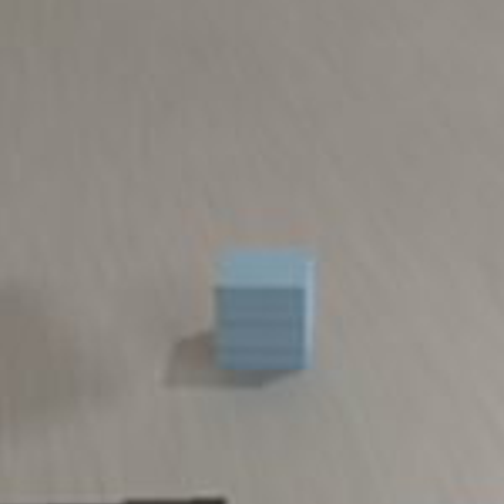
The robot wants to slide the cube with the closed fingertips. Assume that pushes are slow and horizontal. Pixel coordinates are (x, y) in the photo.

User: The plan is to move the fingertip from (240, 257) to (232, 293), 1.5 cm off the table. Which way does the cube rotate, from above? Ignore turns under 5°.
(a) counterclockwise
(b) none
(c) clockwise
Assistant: a

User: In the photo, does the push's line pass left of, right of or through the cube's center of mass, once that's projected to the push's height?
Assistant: Left of it

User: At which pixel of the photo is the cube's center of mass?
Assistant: (264, 307)

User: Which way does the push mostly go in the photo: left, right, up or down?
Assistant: down
